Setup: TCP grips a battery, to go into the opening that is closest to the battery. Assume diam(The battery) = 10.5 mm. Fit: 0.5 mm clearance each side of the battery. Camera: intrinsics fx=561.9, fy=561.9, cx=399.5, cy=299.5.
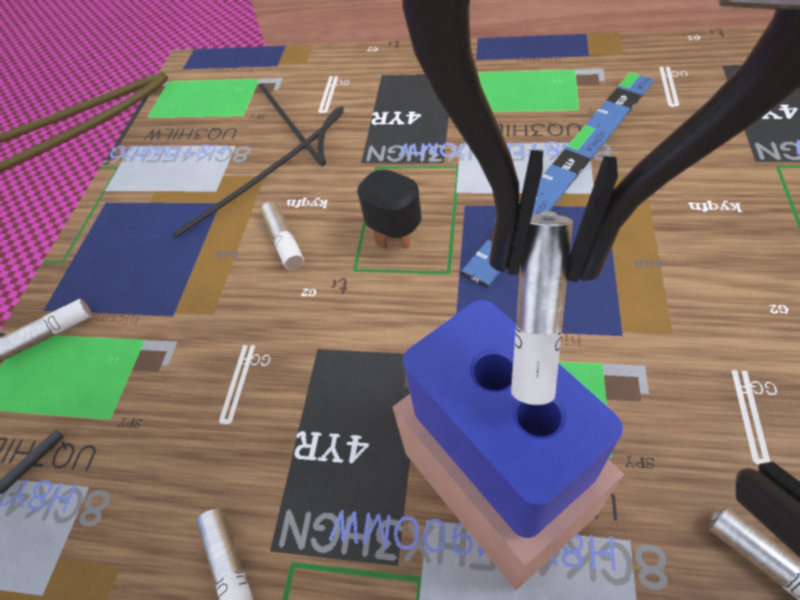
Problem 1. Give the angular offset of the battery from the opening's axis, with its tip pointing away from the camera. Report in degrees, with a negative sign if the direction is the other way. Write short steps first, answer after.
If it were straight, the battery would be seen about 26° from end-on
It's seen about 61° from end-on
Its upper end leans 61 - 26 = 35° away from the camera, so its tip points towards the camera
Answer: -35
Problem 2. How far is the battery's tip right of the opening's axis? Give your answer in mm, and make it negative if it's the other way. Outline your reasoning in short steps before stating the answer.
Tip at (532, 394), opening at (539, 414)
Gap along the axis ≈ 11.0 mm
Pushed straight in, it lands at (529, 413)
Its miss has a component of 9.9 px left
Scale that way ≈ 3.96 px/mm
Offset = 9.9 / 3.96 = 2.5 mm
Answer: -2.5
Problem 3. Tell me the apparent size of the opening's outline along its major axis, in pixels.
46 px
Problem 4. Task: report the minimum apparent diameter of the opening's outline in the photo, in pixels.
40 px
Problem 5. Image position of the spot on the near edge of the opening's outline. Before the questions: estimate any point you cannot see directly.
(535, 434)
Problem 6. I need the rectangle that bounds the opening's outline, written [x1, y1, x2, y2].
[517, 394, 561, 434]
